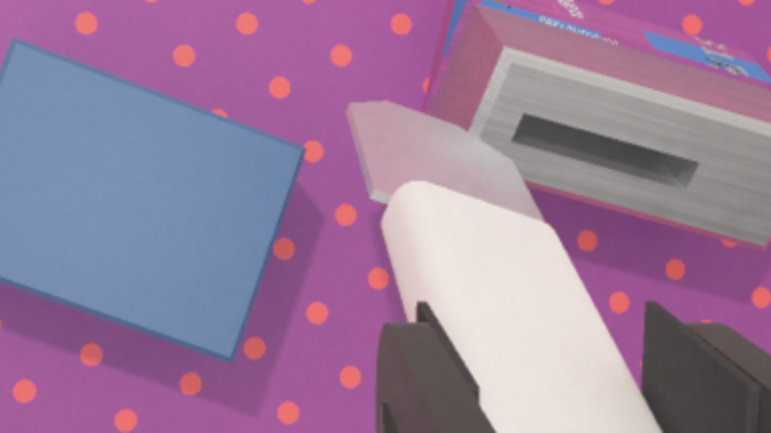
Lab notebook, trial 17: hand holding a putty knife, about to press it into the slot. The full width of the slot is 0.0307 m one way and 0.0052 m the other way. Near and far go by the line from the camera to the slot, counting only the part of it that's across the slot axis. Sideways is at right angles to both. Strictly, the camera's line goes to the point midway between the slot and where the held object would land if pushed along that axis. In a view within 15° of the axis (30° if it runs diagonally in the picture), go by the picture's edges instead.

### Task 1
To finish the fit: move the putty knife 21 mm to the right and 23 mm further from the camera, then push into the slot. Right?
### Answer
No. Roll the putty knife 3 degrees anticlockwise, as seen from its tail end. Then make that move, and guide it straight in.
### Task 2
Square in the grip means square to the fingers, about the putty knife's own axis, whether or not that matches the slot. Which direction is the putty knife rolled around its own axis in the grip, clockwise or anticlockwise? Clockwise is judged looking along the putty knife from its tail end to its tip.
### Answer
Clockwise
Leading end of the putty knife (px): (421, 115)
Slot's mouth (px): (605, 152)
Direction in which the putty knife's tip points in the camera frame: [-0.01, -0.40, 0.92]
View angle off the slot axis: 31 degrees
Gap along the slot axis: 1 mm
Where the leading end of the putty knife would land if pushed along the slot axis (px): (420, 112)
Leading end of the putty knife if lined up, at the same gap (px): (607, 154)
